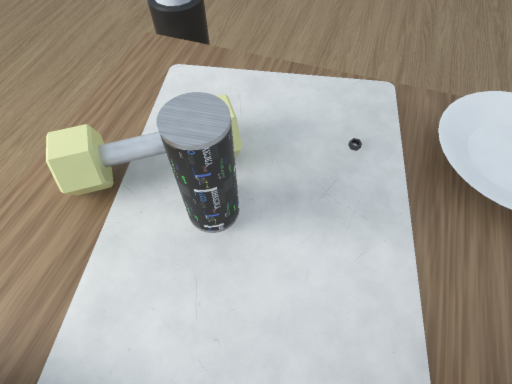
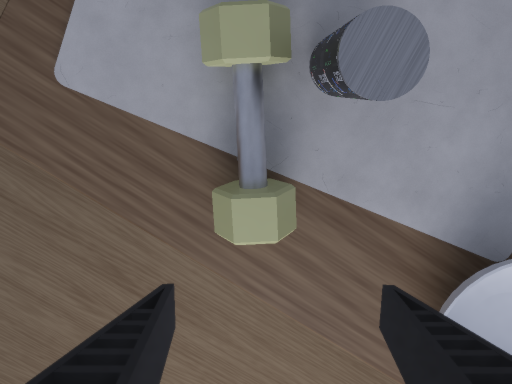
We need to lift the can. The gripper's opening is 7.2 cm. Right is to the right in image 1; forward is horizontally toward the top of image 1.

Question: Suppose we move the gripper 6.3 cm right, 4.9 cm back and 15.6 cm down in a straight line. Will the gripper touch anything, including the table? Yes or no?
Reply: No
